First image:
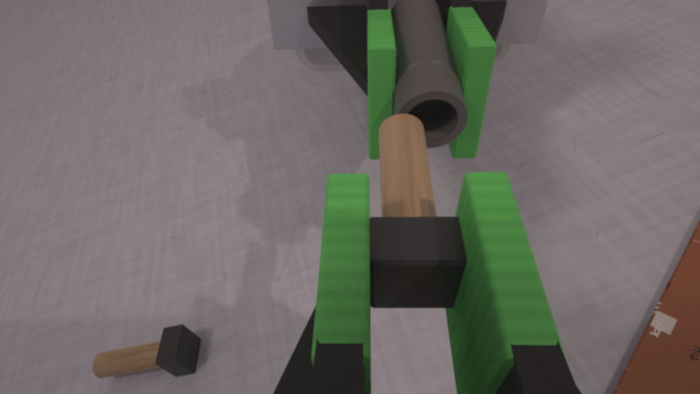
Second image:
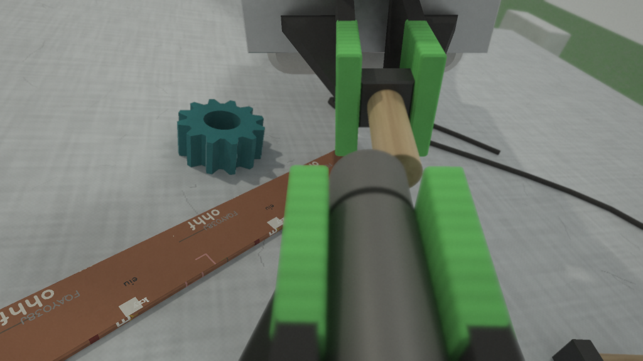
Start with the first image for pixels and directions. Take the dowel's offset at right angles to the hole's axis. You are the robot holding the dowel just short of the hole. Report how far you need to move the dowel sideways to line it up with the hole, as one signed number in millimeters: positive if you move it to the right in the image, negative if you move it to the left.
+5.8 mm
